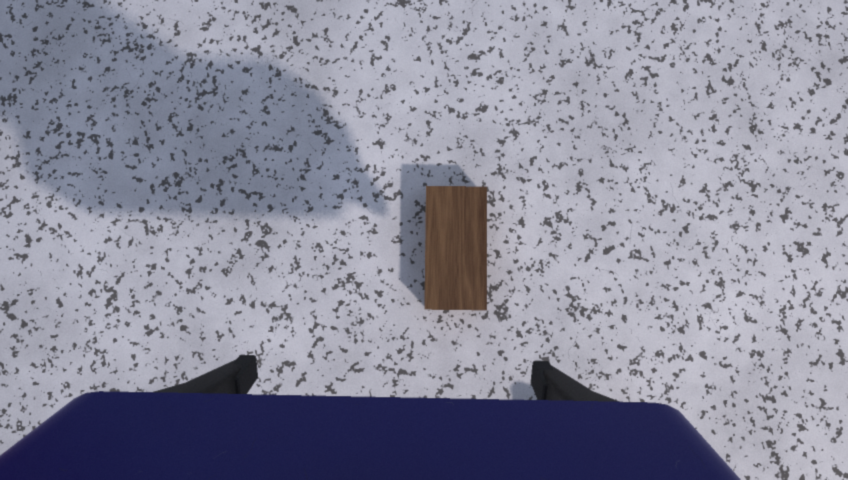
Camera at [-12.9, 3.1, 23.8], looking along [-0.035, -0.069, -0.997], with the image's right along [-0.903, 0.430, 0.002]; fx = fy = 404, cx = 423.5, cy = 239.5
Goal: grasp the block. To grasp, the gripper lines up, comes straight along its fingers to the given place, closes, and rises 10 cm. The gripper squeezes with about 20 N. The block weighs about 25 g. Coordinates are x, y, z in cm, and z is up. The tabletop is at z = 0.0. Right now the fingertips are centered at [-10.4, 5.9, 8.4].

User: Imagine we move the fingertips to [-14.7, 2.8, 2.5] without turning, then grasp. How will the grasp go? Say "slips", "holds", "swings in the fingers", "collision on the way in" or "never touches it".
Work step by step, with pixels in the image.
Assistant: Open fingertips: [355, 250] and [549, 254]
Their height above the table: 2.5 cm
Way in: clear.
Between the pads: nothing. They close 0.7 cm short of it.
Answer: never touches it
